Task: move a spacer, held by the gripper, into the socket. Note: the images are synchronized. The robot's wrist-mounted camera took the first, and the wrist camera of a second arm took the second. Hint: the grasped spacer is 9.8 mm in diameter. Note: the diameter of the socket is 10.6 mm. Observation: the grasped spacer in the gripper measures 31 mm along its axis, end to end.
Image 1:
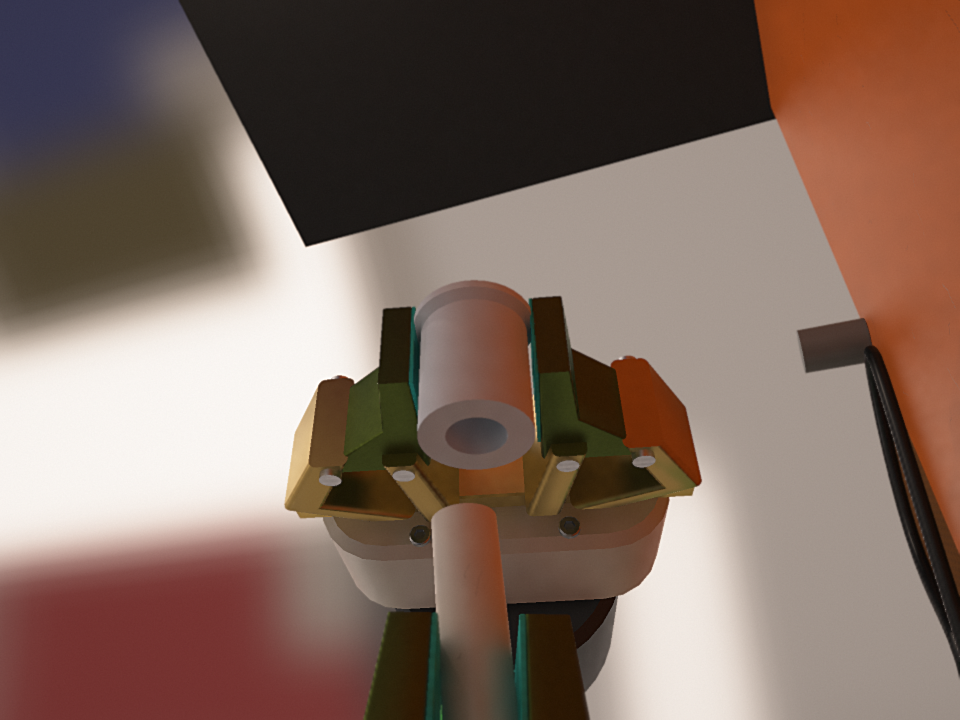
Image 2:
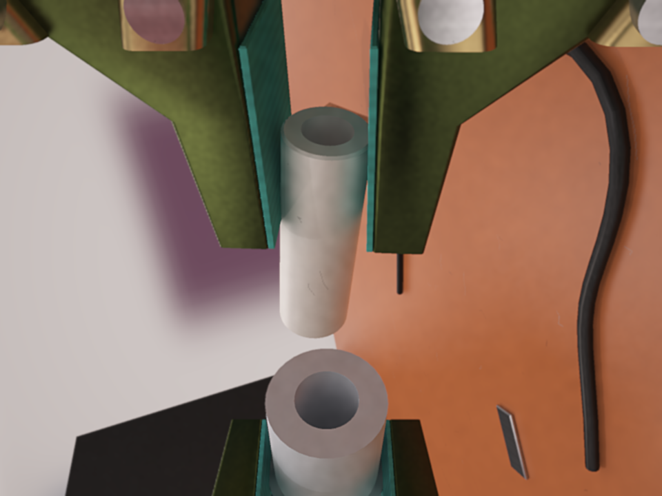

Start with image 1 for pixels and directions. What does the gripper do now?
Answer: Tilt the spacer's back end 4 degrees to the left, pivoting on its tip. Shift the spacer 0.0022 m to the right and 0.0037 m away from the viewer. Then guide it straight in.
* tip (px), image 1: (463, 519)
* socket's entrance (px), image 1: (476, 436)
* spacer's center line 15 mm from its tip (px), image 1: (472, 617)
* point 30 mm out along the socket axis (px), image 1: (480, 606)
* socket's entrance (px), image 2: (326, 399)
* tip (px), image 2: (313, 310)
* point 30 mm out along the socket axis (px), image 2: (327, 272)
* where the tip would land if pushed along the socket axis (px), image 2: (315, 378)
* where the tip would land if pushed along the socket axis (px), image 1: (462, 423)

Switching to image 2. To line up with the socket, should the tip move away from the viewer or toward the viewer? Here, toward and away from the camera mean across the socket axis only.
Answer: toward

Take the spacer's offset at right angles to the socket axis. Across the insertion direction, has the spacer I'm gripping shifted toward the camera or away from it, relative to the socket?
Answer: It has shifted away from the camera.
